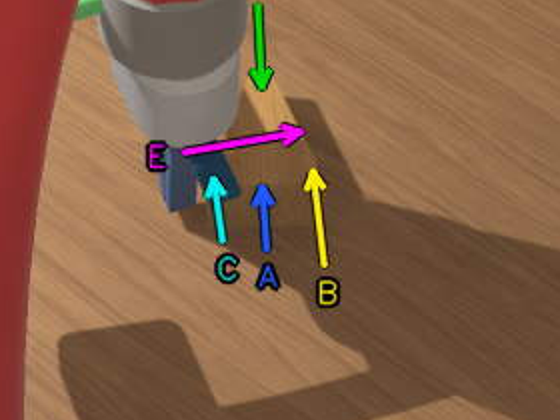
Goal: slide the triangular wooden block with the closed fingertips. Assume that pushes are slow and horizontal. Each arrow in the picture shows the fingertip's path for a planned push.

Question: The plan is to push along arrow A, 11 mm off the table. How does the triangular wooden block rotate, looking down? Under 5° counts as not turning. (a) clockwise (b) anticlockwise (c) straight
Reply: c
